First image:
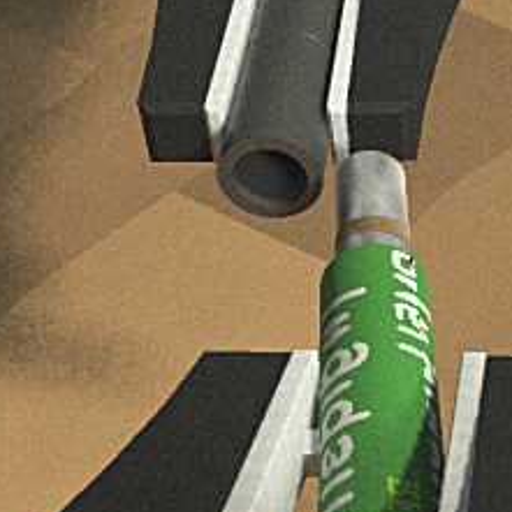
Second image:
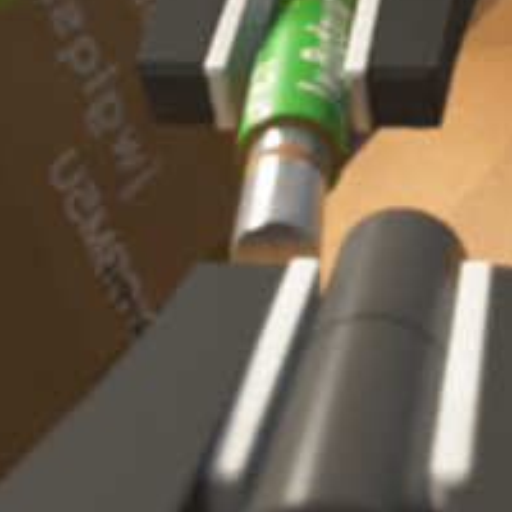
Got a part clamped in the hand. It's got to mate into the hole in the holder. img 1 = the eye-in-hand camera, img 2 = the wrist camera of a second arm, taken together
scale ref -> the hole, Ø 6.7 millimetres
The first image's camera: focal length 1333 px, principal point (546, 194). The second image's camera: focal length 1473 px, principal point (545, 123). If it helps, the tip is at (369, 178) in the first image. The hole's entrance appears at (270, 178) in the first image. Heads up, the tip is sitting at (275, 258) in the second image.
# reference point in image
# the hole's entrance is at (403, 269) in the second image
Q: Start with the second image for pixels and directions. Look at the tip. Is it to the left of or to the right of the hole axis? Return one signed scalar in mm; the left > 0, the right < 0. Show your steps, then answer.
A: Tip at (275, 258), hole at (403, 269)
Gap along the axis ≈ 0.6 mm
Pushed straight in, it lands at (274, 262)
Its miss has a component of 124.3 px to the left
Scale that way ≈ 14.67 px/mm
Offset = 124.3 / 14.67 = 8.5 mm
Answer: 8.5

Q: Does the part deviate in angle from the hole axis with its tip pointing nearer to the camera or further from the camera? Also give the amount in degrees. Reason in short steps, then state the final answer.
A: Tip at (275, 258)
50 mm back along its center line: (311, 7)
If it were straight, that would be at (366, 53)
The difference has a component of 27.1 px nearer to the camera
At about 9.56 px/mm, that's 27.1 / 9.56 = 2.8 mm
Its rear end leans asin(2.8 / 50) = 3° that way, so its tip points further from the camera
Answer: further, 3 deg

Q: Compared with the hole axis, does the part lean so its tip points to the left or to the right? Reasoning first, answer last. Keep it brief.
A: Tip at (275, 258)
50 mm back along its center line: (311, 7)
If it were straight, that would be at (366, 53)
The difference has a component of 66.4 px to the left
At about 10.08 px/mm, that's 66.4 / 10.08 = 6.6 mm
Its rear end leans asin(6.6 / 50) = 8° that way, so its tip points to the right
Answer: right
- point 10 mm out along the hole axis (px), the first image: (253, 256)
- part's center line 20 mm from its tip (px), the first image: (376, 326)
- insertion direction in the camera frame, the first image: [-0.03, -0.65, 0.76]
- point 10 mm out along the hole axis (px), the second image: (416, 213)
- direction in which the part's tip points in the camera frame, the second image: [0.09, 0.41, -0.90]
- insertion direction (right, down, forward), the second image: [-0.01, 0.33, -0.95]
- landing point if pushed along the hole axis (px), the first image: (370, 174)

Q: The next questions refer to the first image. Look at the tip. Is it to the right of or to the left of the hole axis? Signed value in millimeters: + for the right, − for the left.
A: 8.5

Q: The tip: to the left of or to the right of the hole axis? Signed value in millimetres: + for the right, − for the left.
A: 8.5
